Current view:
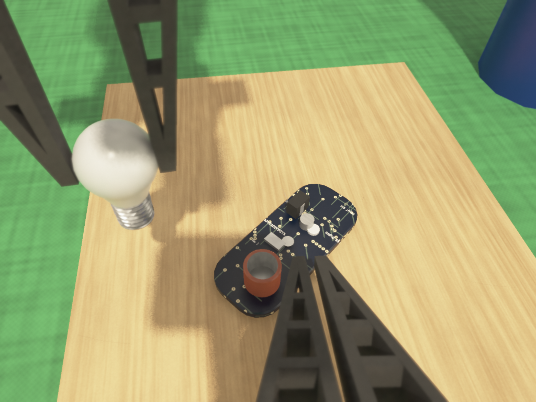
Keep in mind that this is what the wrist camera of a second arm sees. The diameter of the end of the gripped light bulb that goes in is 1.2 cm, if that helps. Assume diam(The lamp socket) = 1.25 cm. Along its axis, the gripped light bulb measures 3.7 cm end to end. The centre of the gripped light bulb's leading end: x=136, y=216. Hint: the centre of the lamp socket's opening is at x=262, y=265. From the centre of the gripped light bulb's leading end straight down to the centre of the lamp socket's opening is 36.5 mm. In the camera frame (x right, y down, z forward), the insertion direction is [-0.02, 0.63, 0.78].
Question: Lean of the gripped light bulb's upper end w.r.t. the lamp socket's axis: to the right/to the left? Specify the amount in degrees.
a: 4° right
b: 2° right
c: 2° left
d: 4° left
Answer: b
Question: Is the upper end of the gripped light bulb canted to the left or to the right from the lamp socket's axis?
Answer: right
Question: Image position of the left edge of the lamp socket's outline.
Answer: x=247, y=268
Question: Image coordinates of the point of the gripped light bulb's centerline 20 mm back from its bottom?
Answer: x=121, y=174
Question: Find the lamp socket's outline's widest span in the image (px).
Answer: 31 px
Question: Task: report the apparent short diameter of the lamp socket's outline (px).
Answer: 27 px
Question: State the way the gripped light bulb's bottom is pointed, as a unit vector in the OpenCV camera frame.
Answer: [-0.04, 0.64, 0.77]
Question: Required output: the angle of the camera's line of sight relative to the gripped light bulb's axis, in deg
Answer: 39°
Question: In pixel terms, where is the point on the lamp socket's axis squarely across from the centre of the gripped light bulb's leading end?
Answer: x=263, y=210
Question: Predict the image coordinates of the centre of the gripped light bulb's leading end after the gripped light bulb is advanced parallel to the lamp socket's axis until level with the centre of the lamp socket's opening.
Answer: x=158, y=270
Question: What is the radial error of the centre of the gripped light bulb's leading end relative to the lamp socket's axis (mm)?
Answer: 41 mm
